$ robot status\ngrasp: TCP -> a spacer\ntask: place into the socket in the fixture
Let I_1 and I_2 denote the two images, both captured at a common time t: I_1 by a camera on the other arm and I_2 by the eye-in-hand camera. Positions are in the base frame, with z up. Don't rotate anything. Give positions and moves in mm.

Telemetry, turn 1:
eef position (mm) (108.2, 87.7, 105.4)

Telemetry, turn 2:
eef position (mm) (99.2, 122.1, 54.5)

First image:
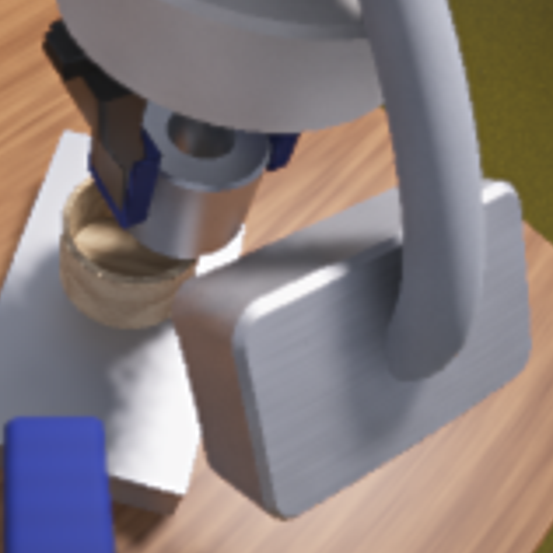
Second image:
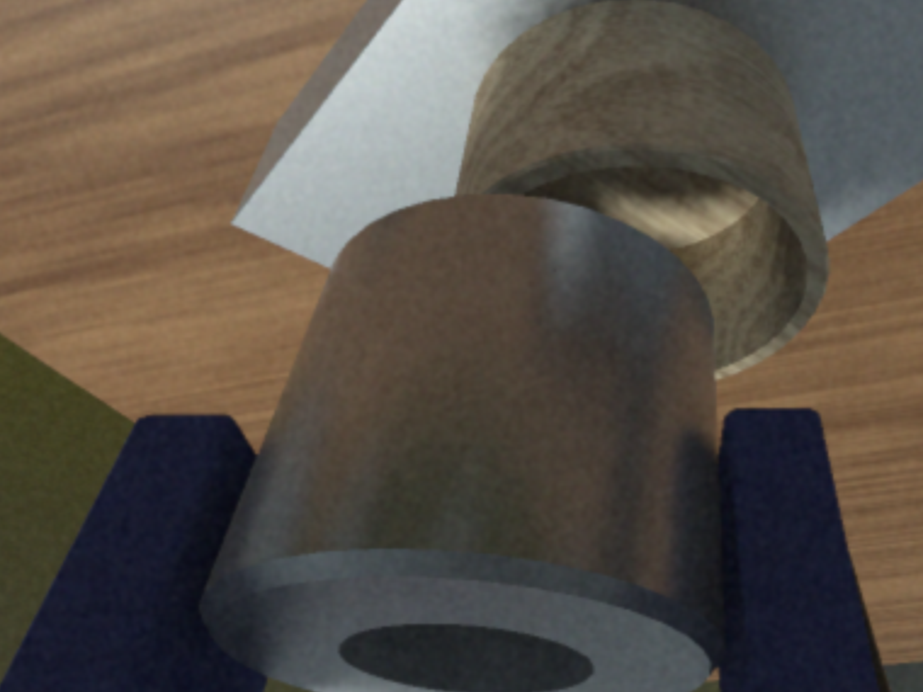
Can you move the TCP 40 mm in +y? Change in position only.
(0.0, 40.0, 0.0)
